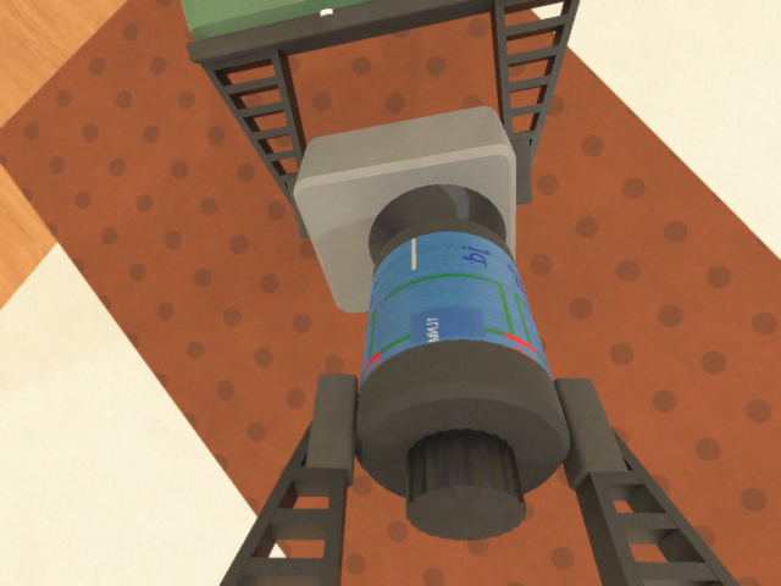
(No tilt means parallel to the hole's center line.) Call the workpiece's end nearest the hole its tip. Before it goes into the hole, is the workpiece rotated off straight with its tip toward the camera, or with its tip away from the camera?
It's rotated with its tip away from the camera.
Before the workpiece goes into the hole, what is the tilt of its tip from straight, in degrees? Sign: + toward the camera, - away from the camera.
-6°
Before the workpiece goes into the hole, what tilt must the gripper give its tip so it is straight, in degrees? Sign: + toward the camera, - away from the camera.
+6°
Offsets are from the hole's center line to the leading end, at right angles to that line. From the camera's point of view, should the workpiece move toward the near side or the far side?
Toward the near side.
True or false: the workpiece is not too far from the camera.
False
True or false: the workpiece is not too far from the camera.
False
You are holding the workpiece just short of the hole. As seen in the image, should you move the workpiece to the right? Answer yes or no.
No
